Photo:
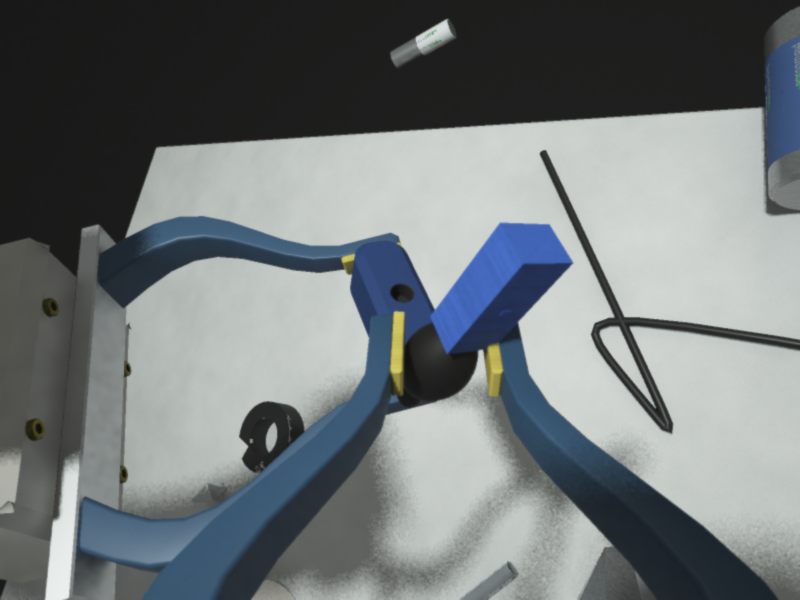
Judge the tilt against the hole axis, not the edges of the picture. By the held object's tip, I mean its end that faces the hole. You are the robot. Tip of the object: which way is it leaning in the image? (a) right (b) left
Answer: b
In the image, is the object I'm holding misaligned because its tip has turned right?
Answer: No
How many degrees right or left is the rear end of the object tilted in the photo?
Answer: 13° right.
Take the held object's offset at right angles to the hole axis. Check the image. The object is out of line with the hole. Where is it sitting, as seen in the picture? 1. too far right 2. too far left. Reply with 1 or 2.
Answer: 1
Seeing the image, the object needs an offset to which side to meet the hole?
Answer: The left
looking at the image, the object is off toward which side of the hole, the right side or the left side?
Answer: the right side
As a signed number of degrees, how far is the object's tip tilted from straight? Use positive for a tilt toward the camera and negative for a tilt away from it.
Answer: +5°
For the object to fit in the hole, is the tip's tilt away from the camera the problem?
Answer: No
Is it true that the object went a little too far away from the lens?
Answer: No
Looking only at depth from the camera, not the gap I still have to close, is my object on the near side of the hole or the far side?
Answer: It's on the near side.
